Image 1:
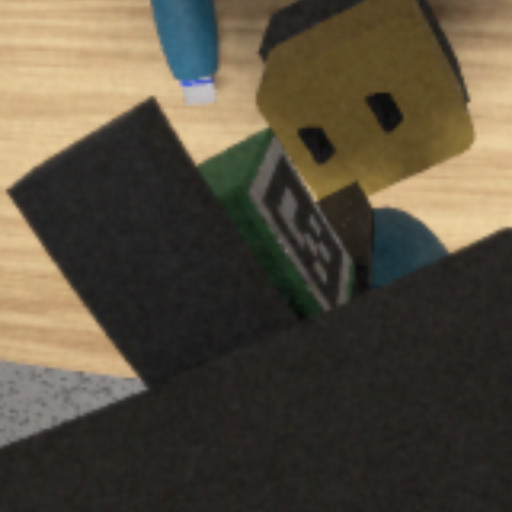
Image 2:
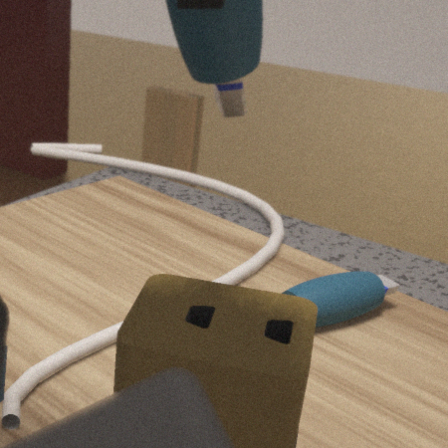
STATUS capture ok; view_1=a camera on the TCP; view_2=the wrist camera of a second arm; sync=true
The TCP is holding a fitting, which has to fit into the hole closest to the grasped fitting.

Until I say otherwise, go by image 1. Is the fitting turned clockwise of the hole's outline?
No.

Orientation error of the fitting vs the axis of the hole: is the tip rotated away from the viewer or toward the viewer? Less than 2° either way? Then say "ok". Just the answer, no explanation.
away

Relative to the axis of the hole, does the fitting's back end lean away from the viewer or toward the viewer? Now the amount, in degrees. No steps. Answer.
21.7° toward

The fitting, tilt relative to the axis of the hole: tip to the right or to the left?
left

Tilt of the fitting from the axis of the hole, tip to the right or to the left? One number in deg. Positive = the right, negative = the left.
-2.3
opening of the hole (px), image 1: (386, 110)
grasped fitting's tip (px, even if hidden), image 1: (382, 236)
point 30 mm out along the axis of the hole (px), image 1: (390, 165)
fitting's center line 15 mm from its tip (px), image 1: (385, 255)
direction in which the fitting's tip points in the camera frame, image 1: [-0.05, -0.09, 0.99]
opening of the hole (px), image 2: (199, 315)
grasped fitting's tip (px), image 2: (230, 106)
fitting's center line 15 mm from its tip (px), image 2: (221, 52)
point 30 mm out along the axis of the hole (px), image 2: (210, 218)
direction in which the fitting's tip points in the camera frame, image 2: [0.28, 0.73, 0.62]
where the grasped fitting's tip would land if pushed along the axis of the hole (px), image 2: (205, 320)
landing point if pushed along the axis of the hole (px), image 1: (375, 106)
